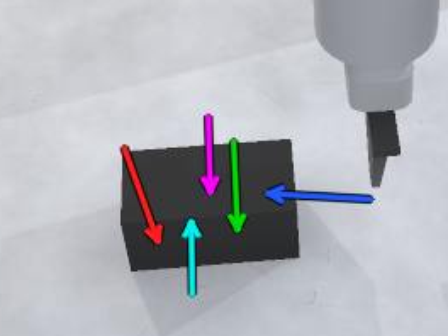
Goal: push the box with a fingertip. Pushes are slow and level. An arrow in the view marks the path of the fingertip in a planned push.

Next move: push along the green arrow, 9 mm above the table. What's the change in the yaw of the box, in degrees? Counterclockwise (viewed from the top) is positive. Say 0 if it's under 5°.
-48
